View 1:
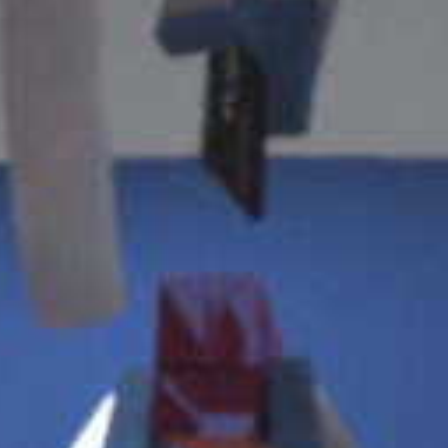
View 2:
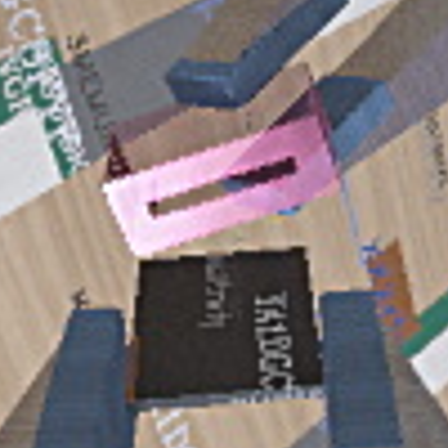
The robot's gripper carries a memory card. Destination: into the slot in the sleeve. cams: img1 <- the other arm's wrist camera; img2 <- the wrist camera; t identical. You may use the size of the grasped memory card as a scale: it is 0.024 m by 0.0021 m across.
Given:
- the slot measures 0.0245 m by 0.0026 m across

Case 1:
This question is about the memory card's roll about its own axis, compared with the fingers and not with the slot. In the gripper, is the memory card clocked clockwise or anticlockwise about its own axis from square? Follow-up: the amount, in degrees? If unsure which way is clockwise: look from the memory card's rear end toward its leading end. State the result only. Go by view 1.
0 degrees
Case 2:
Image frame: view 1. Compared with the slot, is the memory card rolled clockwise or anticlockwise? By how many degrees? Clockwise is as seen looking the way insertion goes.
Clockwise, 15 degrees
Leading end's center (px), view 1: (233, 195)
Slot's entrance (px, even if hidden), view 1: (227, 312)
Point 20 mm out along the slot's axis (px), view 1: (232, 203)
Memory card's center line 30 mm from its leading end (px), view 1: (241, 55)
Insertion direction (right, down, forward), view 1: [-0.01, 0.96, -0.27]
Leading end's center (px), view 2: (223, 258)
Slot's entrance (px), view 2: (221, 188)
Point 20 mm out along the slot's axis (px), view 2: (222, 253)
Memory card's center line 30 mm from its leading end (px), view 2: (225, 388)
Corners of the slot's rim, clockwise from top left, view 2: (148, 204), (291, 158), (296, 171), (154, 217)
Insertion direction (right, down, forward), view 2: [-0.11, -0.52, 0.85]
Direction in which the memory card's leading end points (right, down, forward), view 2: [-0.11, -0.52, 0.85]
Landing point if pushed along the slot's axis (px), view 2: (222, 188)
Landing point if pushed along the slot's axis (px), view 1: (227, 311)
